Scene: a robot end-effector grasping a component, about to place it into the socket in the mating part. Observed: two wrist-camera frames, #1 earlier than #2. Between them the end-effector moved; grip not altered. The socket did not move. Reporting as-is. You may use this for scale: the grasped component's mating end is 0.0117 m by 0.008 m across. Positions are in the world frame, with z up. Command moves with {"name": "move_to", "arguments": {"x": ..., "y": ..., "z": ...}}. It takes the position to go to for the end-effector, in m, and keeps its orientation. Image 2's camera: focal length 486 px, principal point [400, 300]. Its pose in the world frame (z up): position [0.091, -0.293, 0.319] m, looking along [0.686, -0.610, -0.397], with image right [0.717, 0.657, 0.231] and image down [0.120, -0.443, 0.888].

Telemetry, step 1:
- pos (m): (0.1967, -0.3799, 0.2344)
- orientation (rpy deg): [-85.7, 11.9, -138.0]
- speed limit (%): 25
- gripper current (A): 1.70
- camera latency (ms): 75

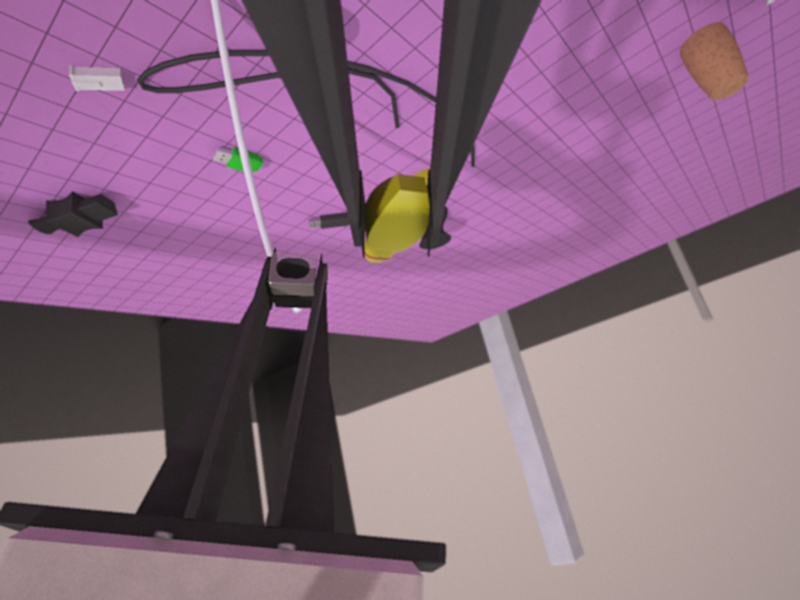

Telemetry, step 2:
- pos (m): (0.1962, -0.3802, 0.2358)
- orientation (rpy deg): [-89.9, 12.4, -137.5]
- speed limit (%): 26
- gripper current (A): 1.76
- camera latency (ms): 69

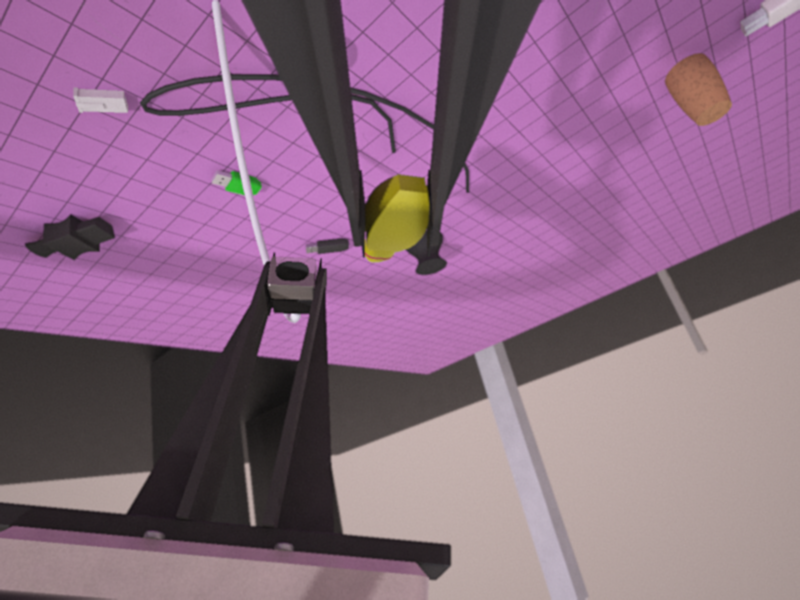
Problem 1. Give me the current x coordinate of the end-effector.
0.1962 m

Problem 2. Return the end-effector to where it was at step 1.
{"name": "move_to", "arguments": {"x": 0.1967, "y": -0.3799, "z": 0.2344}}
